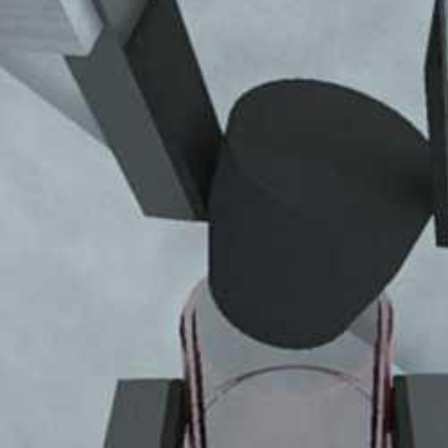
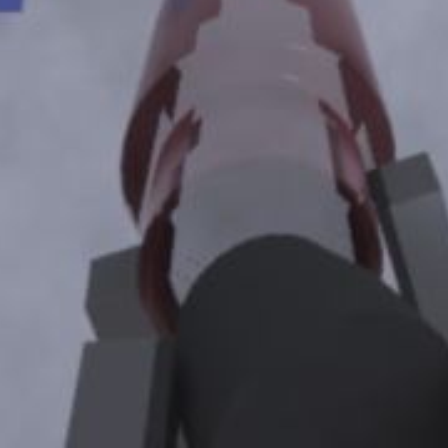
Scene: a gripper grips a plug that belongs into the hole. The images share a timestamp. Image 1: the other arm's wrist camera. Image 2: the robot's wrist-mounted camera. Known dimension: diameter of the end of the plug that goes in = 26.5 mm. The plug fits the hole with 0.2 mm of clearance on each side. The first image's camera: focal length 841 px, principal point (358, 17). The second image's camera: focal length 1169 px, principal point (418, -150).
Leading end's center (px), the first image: (282, 285)
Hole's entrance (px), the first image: (287, 312)
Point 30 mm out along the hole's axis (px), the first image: (284, 130)
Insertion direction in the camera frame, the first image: [-0.02, 0.92, 0.40]
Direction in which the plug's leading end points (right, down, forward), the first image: [-0.32, 0.83, 0.45]
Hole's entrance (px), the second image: (261, 271)
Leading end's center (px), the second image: (262, 317)
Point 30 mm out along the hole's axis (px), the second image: (264, 424)
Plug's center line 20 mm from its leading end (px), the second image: (325, 417)
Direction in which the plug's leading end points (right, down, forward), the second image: [-0.44, -0.16, 0.88]
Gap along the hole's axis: 6.8 mm
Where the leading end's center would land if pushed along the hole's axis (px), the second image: (262, 287)
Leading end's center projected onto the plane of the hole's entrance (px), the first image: (283, 323)
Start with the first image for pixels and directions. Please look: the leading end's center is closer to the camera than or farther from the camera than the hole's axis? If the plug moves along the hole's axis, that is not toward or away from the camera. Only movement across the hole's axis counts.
Closer
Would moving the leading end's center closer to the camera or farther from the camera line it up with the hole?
Farther
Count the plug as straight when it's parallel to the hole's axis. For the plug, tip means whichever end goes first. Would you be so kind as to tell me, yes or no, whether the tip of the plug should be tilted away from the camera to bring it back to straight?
No
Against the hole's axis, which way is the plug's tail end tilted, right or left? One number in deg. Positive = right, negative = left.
+16.8
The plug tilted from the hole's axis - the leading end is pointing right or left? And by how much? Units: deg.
Left, 16.8°
